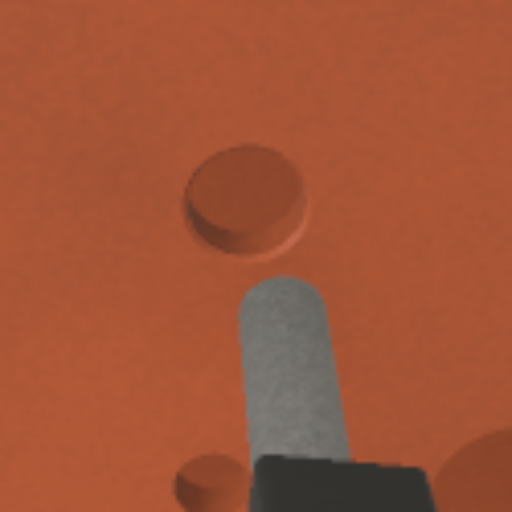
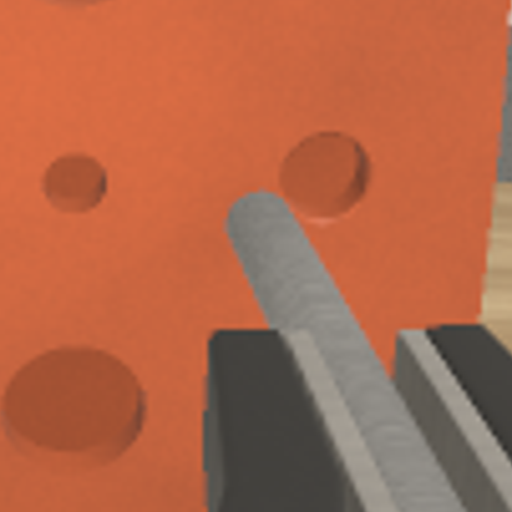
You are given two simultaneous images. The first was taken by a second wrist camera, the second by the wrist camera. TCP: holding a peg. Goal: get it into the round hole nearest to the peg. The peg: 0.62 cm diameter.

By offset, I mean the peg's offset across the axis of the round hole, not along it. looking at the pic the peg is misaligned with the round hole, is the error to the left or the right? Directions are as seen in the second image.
to the left
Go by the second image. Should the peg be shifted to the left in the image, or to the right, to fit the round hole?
It should be shifted to the right.
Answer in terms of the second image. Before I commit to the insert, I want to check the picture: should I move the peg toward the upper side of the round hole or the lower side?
Move it toward the upper side in the picture.
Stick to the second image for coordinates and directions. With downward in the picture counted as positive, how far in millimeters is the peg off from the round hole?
+3.2 mm
